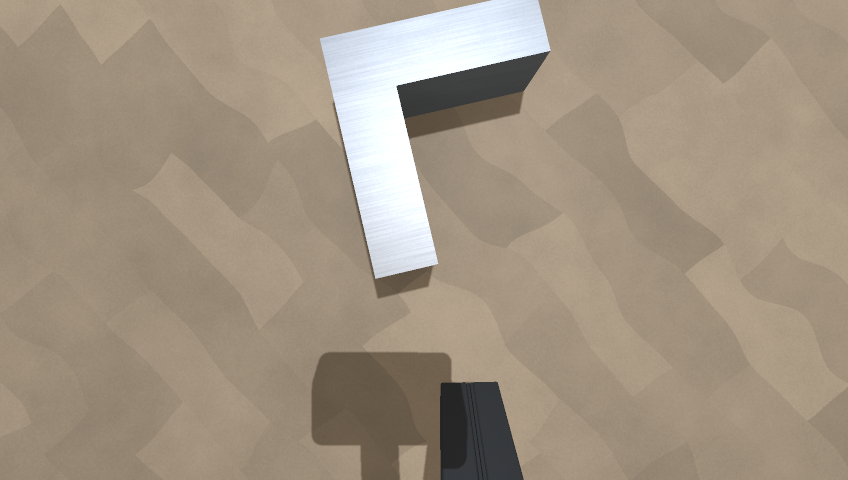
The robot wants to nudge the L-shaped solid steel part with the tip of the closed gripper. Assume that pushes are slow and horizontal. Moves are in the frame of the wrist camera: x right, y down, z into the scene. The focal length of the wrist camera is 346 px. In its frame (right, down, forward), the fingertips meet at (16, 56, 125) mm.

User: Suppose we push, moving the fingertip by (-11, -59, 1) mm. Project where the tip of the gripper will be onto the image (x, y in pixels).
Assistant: (436, 231)

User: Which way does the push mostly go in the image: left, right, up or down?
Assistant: up

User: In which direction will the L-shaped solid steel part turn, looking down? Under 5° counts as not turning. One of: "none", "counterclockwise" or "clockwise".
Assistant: none

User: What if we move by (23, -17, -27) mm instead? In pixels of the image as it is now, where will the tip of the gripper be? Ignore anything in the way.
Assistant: (560, 376)

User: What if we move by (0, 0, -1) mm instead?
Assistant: (468, 394)
